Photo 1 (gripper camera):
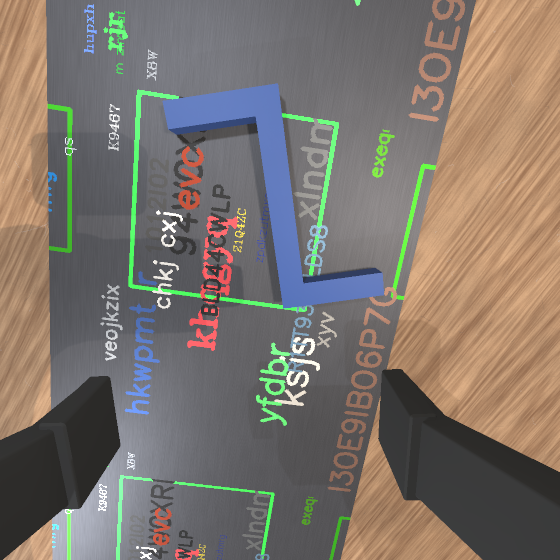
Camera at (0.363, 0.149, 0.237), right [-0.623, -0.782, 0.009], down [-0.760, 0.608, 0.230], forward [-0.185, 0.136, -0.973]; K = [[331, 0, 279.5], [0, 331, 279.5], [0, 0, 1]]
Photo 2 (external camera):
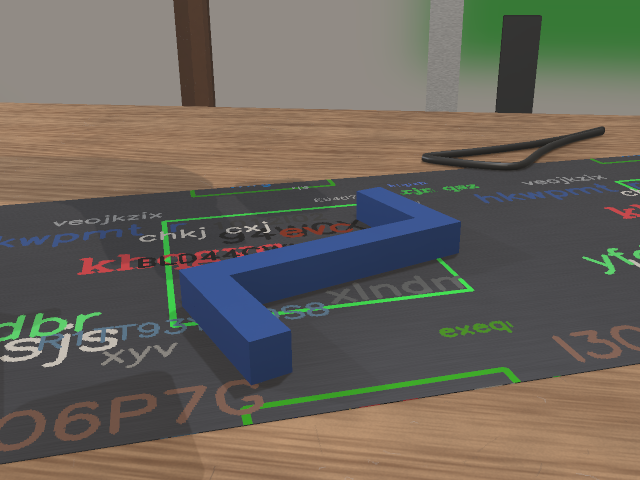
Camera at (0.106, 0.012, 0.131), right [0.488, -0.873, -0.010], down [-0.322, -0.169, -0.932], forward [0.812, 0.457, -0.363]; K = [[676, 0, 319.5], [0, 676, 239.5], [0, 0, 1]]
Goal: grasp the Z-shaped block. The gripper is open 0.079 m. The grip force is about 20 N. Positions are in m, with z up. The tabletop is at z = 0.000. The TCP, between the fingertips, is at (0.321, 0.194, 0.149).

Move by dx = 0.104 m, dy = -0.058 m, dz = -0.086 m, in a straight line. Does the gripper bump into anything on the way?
No

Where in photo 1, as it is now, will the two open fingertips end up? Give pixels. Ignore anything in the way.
(132, 78) and (300, 74)
